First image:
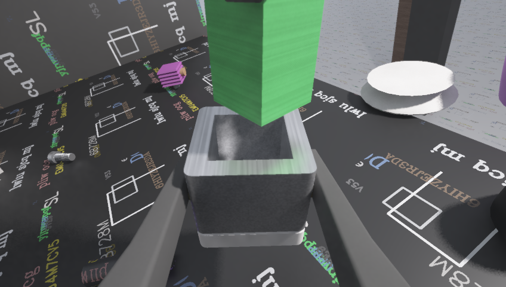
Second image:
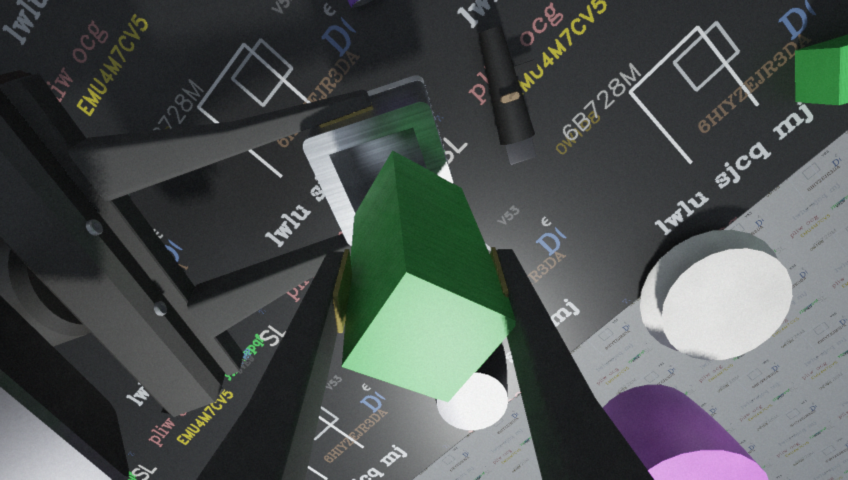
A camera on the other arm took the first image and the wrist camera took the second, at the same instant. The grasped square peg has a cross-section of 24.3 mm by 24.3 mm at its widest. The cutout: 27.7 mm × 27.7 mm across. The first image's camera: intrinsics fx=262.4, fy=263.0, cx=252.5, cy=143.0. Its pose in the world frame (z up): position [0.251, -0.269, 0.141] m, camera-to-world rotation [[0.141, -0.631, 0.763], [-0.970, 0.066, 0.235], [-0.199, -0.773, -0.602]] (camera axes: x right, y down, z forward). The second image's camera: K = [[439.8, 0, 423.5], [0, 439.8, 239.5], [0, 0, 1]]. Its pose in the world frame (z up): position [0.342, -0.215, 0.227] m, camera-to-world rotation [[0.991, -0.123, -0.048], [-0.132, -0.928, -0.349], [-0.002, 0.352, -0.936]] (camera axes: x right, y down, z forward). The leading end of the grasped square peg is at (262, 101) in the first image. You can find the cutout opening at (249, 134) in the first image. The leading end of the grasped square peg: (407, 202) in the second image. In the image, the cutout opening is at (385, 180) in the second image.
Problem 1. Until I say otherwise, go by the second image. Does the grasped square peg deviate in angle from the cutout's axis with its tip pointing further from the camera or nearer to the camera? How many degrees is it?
Further, 0.8°
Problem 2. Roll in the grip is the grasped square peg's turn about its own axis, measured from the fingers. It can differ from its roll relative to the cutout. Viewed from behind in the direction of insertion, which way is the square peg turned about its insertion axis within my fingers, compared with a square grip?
Clockwise
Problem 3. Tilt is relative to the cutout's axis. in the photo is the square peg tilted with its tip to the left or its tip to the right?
left
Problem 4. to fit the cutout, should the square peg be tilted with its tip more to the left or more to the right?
right
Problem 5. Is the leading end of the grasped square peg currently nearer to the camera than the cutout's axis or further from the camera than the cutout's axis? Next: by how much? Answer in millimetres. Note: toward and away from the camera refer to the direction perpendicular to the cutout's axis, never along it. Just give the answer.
Further, 3 mm
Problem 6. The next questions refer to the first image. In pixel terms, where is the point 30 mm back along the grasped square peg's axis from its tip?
(263, 6)
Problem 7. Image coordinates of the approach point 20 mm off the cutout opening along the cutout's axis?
(248, 82)
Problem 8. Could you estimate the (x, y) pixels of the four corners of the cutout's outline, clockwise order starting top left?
(214, 114), (283, 113), (293, 158), (206, 160)
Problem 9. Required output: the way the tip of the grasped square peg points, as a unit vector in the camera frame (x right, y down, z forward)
[0.00, 0.82, 0.57]
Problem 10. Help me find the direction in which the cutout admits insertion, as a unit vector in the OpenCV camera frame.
[0.00, 0.79, 0.61]
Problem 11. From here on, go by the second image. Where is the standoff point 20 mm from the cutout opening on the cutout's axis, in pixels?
(384, 209)
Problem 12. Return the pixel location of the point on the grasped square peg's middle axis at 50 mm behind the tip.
(423, 305)
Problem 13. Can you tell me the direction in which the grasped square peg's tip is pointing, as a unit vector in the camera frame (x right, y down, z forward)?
[-0.10, -0.51, 0.86]
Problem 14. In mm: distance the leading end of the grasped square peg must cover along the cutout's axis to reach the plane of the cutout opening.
10 mm
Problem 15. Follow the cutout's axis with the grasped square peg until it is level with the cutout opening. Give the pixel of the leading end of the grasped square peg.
(406, 188)
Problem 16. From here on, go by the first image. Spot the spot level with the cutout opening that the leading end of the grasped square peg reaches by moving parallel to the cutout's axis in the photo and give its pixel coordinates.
(261, 125)
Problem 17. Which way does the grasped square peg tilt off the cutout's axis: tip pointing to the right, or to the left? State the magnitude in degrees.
0.0°
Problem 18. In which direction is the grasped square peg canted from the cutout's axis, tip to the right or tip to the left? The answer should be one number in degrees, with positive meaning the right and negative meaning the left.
0.0
